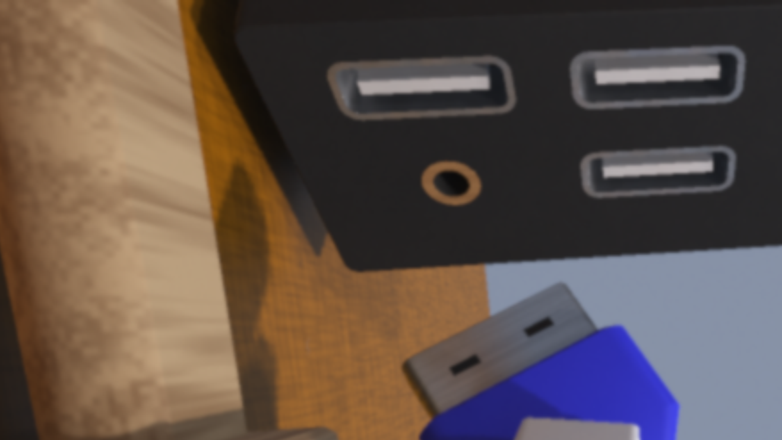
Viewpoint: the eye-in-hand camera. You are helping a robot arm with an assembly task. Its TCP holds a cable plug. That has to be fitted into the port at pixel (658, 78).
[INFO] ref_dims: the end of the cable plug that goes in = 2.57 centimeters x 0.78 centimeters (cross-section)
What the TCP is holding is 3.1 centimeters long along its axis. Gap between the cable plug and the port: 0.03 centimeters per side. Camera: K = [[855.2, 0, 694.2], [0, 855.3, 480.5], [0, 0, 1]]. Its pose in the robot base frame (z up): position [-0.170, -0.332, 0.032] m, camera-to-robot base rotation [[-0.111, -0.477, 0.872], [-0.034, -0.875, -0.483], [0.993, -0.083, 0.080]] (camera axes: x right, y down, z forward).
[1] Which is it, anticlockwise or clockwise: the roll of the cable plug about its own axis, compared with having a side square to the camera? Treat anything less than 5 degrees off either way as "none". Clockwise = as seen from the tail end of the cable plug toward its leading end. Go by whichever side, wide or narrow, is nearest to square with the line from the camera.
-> Clockwise

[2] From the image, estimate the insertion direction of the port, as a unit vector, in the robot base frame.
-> [0.82, 0.57, 0.00]

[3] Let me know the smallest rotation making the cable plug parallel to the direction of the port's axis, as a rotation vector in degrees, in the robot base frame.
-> [16, -23, -8]

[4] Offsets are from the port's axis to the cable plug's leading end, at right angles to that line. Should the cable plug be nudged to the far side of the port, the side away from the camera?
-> No

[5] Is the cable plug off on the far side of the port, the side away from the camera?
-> Yes

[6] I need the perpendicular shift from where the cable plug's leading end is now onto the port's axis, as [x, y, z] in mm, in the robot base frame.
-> [-1.2, 1.7, 28.6]

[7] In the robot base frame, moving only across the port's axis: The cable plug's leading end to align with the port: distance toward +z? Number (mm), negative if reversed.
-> 29

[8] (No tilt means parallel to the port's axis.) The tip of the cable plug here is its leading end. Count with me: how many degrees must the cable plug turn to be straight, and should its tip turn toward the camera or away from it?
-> 8.1 degrees, away from the camera.

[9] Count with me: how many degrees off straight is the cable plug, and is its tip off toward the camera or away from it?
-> 8.1 degrees, toward the camera.

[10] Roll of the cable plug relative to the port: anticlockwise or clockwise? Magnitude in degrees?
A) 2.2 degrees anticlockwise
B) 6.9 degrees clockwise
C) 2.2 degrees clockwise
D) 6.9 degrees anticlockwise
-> C

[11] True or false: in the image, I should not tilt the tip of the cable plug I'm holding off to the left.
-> True

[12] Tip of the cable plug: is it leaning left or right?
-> Left.
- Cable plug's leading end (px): (487,333)
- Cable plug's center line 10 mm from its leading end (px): (524,387)
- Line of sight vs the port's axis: 38.6 degrees
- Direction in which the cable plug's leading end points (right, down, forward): [-0.56, -0.80, 0.22]
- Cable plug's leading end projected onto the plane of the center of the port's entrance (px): (486,96)
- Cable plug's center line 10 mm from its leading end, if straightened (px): (487,393)
